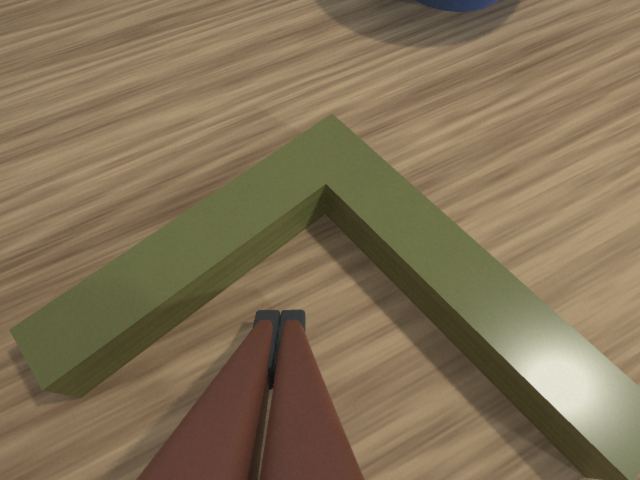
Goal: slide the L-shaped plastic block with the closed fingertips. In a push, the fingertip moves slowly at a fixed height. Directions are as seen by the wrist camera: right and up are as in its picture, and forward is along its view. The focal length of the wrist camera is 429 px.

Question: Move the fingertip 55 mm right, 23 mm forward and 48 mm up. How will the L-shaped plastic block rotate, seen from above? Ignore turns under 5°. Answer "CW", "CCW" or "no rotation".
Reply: no rotation

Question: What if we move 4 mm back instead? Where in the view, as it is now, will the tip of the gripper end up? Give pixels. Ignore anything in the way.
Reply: [280, 322]

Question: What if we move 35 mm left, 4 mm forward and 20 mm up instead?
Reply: [188, 265]

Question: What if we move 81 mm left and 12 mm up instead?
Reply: [59, 288]

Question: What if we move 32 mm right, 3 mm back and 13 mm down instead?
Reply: [368, 358]
